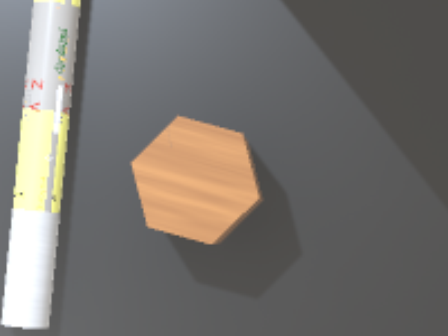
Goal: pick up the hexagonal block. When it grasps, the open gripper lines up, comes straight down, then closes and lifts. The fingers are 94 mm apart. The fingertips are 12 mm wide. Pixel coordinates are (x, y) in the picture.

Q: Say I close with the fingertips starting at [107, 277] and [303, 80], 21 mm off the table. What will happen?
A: It's held firmly, and lifts cleanly.
